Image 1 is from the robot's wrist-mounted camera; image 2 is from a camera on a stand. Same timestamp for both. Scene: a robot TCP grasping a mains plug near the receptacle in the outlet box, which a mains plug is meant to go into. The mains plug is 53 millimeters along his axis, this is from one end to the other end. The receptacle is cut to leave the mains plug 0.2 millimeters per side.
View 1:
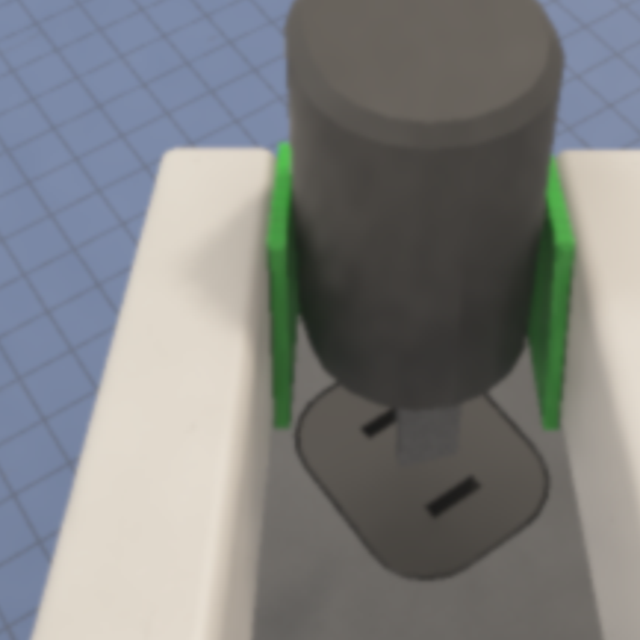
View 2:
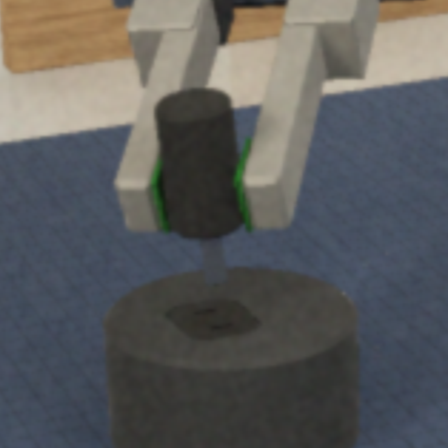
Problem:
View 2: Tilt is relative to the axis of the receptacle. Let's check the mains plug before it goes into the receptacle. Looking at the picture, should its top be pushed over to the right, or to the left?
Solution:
Right
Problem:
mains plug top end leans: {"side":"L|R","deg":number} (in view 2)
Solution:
{"side":"L","deg":4.6}
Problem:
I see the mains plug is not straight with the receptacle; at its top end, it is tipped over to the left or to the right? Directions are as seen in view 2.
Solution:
It is tipped to the left.
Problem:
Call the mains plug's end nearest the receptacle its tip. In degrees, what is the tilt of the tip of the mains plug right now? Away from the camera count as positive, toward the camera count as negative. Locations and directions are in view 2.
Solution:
+1.8°
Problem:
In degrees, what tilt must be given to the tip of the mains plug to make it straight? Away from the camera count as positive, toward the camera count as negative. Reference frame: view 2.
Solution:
-1.8°
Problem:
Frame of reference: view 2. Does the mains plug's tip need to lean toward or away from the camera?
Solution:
It needs to lean toward the camera.
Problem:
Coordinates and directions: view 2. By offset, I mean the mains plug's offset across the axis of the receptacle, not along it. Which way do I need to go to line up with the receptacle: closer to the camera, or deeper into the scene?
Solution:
Closer to the camera.
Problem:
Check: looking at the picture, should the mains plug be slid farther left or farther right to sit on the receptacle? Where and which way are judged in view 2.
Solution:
Farther left
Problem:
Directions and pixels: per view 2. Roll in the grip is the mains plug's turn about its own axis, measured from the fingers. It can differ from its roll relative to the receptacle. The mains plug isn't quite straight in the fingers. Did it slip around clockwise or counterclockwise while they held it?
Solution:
It slipped around counterclockwise, 16.5 degrees.
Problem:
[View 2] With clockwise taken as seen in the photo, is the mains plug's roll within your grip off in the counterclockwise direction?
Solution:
Yes
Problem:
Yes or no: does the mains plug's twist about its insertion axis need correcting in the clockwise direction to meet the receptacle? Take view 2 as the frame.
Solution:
No
